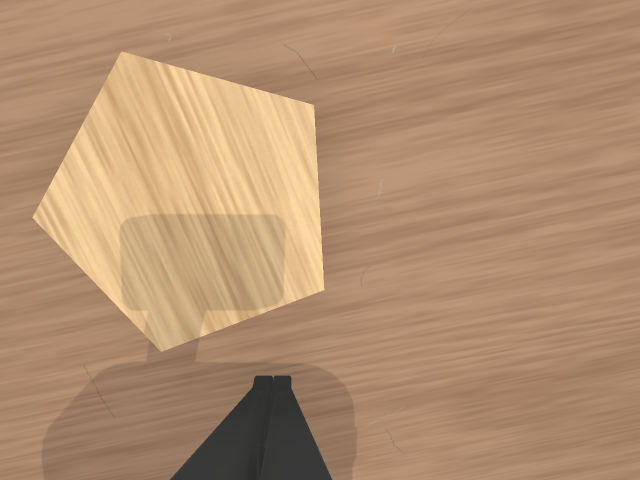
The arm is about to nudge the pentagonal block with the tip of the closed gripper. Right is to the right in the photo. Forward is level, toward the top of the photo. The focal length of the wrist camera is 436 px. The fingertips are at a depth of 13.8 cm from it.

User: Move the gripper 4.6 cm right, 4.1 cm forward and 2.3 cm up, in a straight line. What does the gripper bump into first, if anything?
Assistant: Nothing
